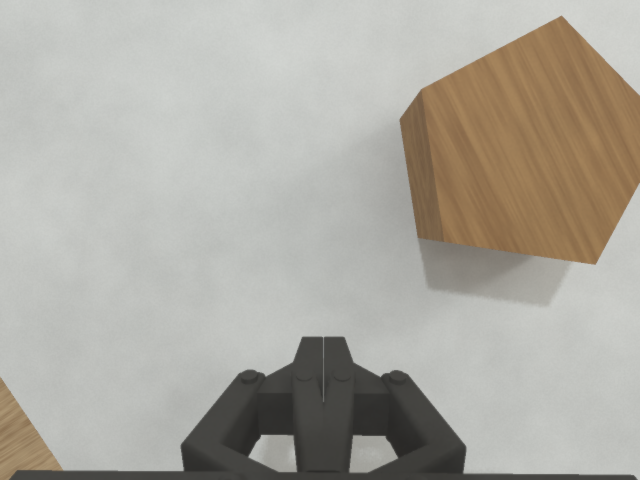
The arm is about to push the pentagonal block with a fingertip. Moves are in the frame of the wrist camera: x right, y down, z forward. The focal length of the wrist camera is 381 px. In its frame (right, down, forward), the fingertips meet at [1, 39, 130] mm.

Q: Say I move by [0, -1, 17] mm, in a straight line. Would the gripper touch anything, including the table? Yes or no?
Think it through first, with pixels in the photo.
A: Path of the gripper's tip: [323, 354] to [323, 339]
Height above the table: 26 mm to 9 mm
Nothing is in the way.
Answer: No
